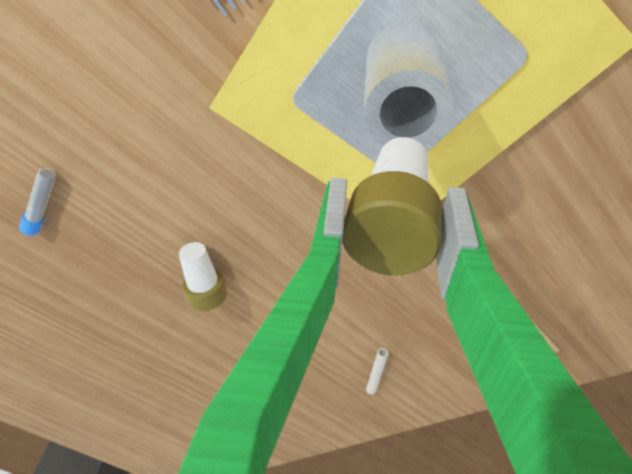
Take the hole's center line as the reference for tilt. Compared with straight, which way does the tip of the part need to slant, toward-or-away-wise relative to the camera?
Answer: Toward the camera

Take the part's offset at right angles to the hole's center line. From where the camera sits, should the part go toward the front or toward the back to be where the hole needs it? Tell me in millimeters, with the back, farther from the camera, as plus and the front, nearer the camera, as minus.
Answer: -8.6 mm

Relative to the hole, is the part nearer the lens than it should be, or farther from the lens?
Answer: Farther

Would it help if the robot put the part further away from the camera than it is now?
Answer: No

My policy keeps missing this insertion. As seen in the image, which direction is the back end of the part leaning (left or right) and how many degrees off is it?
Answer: Left, 7 degrees

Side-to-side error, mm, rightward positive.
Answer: -3.0 mm
